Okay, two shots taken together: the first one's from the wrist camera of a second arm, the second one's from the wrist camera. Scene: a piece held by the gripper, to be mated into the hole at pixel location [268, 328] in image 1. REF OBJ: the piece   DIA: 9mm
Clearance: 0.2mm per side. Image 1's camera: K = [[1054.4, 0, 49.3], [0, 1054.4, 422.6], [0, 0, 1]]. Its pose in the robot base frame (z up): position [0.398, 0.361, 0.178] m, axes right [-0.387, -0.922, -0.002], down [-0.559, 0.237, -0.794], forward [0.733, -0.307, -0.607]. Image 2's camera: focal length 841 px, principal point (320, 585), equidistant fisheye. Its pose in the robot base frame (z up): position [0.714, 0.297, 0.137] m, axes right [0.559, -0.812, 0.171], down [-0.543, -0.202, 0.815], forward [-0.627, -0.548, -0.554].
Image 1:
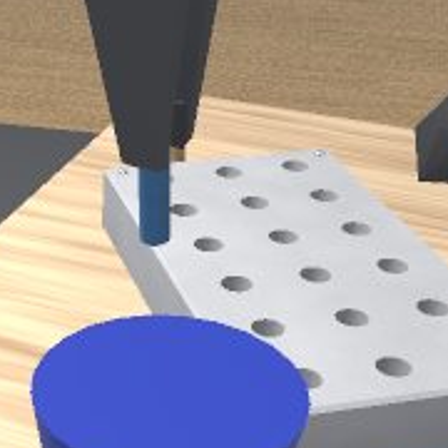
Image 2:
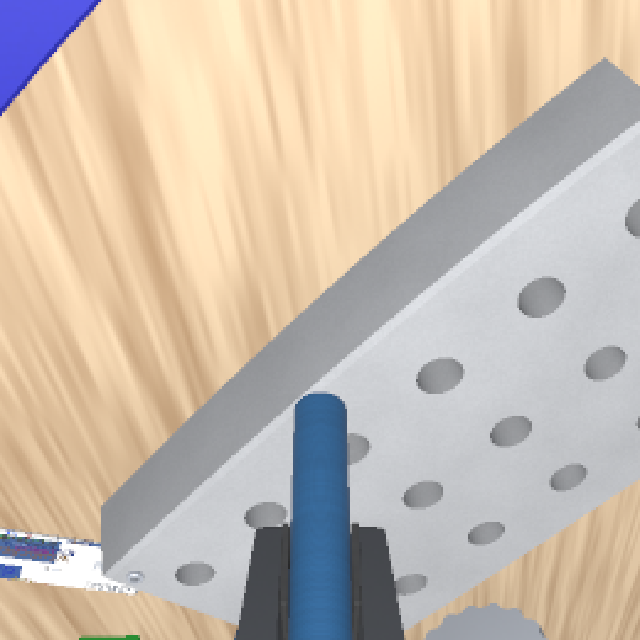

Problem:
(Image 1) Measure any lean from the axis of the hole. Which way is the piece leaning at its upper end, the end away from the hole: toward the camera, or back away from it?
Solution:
Toward the camera
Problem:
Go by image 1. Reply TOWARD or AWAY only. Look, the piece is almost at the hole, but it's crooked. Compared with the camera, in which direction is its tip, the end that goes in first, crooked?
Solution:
AWAY
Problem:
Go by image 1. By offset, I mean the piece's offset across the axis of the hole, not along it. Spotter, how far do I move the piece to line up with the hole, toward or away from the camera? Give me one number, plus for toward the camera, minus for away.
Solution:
+25.2 mm
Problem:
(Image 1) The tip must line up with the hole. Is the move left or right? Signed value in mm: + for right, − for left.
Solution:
34.1
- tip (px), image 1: (155, 236)
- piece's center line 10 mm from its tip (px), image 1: (154, 207)
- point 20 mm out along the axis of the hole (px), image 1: (277, 263)
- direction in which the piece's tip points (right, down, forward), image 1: [0.09, 0.69, 0.72]
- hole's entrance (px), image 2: (265, 516)
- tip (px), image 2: (320, 411)
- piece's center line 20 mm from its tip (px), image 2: (320, 501)
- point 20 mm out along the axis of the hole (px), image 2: (278, 591)
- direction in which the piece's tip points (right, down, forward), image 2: [0.00, -0.83, 0.56]
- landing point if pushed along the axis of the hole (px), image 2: (308, 365)
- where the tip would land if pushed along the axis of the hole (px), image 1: (152, 273)
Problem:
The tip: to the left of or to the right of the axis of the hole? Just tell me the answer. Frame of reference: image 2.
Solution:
right
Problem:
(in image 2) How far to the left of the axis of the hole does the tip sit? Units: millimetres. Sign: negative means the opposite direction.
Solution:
-14.2
